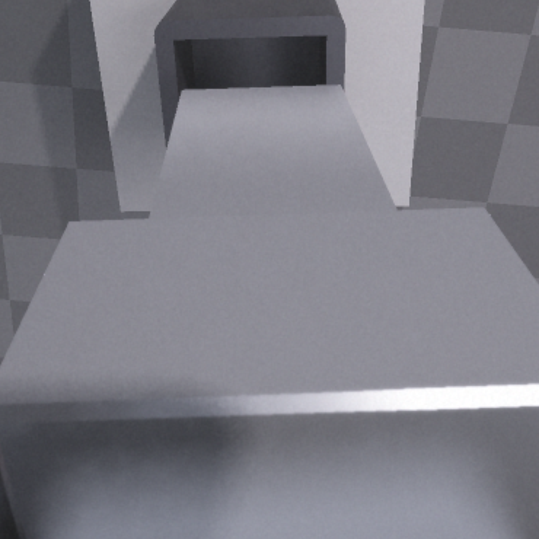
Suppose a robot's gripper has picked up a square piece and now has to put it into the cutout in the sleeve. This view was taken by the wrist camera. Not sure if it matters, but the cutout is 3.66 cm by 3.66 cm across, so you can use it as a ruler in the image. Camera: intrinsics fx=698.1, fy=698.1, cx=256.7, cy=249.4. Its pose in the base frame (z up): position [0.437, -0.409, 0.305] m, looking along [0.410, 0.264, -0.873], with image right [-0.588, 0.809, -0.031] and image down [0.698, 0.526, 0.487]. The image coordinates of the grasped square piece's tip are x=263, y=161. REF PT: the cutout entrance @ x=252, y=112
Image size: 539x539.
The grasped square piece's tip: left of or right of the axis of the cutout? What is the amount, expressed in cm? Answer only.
0.35 cm right

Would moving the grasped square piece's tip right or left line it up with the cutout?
Left

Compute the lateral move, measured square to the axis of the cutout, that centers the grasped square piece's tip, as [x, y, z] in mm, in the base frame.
[-0.9, -4.7, 0.0]

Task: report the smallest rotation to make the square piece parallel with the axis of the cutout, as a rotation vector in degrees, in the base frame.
[2, 2, 0]

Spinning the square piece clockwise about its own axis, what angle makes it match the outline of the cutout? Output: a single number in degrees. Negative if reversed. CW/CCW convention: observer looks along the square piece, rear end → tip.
-1

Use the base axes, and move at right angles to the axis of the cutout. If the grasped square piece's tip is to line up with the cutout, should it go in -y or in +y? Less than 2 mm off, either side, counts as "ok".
-y

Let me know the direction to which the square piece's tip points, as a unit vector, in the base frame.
[0.03, -0.04, -1.00]

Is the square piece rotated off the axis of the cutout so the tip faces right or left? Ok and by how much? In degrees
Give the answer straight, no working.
3° left

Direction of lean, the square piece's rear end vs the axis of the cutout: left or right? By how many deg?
3° right

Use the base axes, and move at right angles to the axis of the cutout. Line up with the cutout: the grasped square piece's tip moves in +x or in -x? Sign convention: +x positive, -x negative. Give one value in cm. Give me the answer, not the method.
-0.09

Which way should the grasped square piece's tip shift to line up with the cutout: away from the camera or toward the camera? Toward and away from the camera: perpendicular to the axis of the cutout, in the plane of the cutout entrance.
Toward

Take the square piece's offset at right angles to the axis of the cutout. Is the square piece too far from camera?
Yes
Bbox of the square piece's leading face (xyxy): [181, 84, 340, 231]
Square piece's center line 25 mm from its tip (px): x=266, y=210
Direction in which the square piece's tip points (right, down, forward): [-0.02, -0.49, 0.87]
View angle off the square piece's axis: 22°
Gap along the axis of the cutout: 2.41 cm
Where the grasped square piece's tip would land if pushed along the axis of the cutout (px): x=265, y=125
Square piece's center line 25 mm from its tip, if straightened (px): x=260, y=210
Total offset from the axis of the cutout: 0.48 cm
